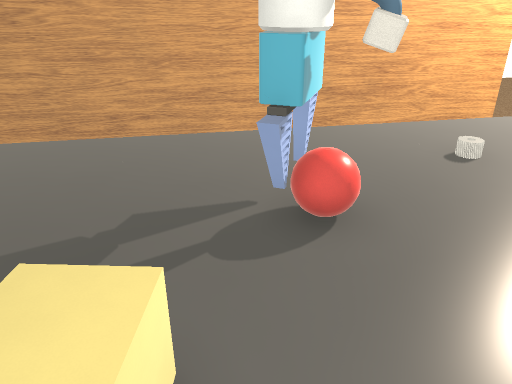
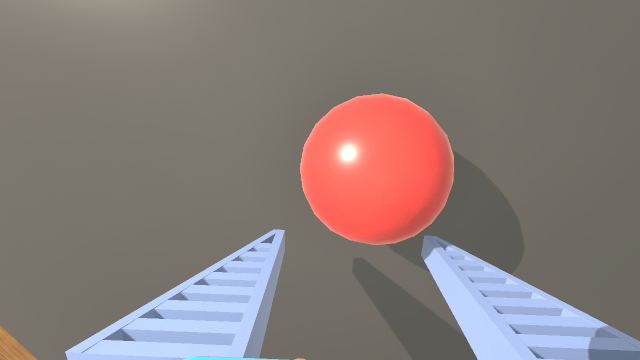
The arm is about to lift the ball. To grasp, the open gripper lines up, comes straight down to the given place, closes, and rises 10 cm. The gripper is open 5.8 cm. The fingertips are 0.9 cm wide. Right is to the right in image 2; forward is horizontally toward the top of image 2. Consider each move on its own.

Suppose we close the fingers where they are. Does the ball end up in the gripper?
No.

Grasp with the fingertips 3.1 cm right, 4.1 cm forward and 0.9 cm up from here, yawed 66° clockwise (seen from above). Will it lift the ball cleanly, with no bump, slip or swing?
No
